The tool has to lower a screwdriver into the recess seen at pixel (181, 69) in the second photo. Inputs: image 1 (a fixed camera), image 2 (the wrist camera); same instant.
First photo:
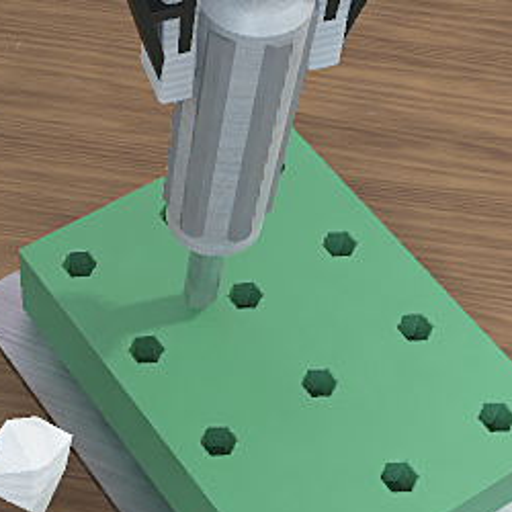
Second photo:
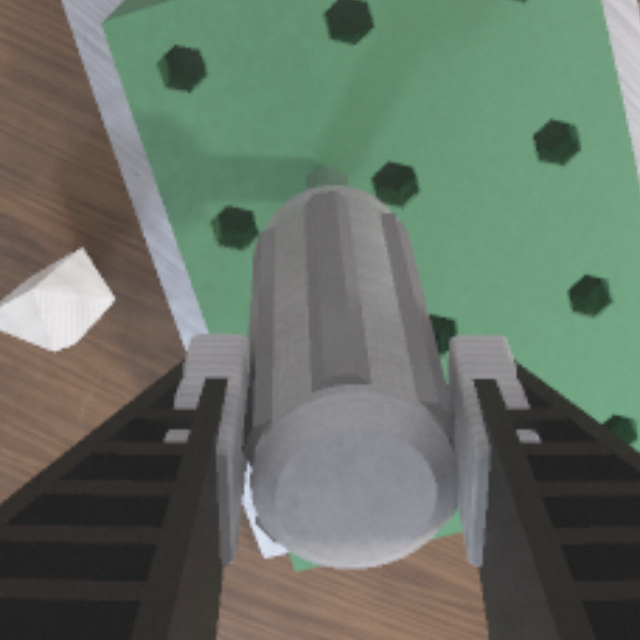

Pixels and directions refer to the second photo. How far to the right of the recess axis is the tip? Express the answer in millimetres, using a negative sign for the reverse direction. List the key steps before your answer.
Tip at (326, 186), recess at (181, 69)
Gap along the axis ≈ 3.3 mm
Pushed straight in, it lands at (326, 181)
Its miss has a component of 142.2 px to the right
Scale that way ≈ 5.02 px/mm
Offset = 142.2 / 5.02 = 28.3 mm
Final answer: 28.3
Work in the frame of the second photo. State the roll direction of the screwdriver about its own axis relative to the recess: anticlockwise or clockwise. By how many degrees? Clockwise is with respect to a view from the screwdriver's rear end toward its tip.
16° clockwise
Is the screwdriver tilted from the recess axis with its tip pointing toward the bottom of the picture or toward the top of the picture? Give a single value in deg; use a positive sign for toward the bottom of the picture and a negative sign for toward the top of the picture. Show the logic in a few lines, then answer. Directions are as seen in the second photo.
Tip at (326, 186)
50 mm back along its center line: (336, 285)
If it were straight, that would be at (327, 278)
The difference has a component of 7.3 px toward the bottom of the picture
At about 5.74 px/mm, that's 7.3 / 5.74 = 1.3 mm
Its rear end leans asin(1.3 / 50) = 1° that way, so its tip points toward the top of the picture
Final answer: -1
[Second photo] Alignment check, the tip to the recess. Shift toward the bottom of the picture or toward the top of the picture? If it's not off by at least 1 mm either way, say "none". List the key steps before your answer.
Tip at (326, 186), recess at (181, 69)
Gap along the axis ≈ 3.3 mm
Pushed straight in, it lands at (326, 181)
Its miss has a component of 115.0 px toward the bottom of the picture
Scale that way ≈ 4.84 px/mm
Offset = 115.0 / 4.84 = 23.8 mm
Final answer: Up
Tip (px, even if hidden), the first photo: (199, 297)
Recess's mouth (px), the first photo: (79, 263)
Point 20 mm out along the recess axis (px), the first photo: (78, 218)
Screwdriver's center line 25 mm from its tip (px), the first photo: (209, 243)
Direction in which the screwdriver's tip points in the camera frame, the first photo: [-0.04, 0.44, 0.90]
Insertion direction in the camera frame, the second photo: [-0.02, -0.45, 0.90]
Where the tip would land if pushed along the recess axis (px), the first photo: (198, 304)
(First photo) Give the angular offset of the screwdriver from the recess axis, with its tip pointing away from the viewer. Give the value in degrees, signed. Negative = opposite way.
1
